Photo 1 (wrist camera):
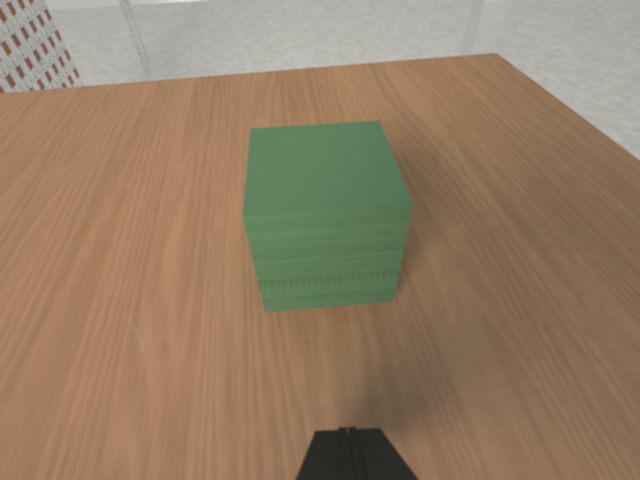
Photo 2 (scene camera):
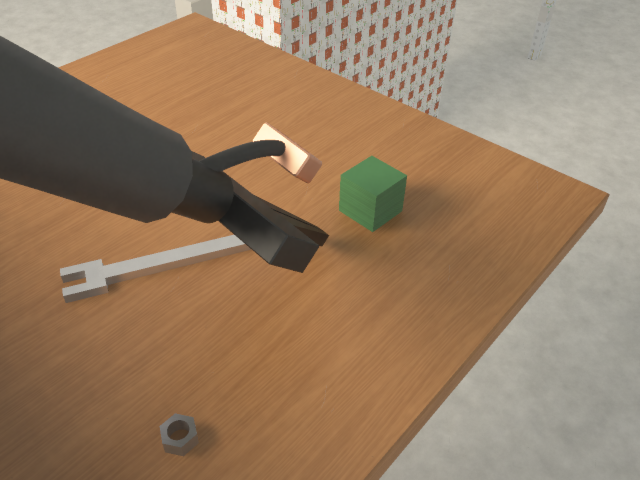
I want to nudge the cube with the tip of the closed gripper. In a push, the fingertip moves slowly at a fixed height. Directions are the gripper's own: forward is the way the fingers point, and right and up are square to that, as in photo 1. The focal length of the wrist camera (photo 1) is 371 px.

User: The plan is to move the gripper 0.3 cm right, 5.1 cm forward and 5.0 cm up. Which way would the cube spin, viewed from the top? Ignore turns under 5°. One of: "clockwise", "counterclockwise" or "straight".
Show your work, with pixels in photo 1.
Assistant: The push goes from (348, 451) to (339, 249).
In photo 1, it goes mostly up.
The center of mass is at (322, 215). Projected to the push's height, it's at (322, 241).
The push's line passes right of the center of mass.
Pushing up, right of the center of mass, turns it counterclockwise.
Answer: counterclockwise

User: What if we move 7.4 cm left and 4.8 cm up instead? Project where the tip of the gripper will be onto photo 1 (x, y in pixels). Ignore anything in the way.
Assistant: (51, 277)

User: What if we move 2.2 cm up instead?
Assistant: (345, 367)
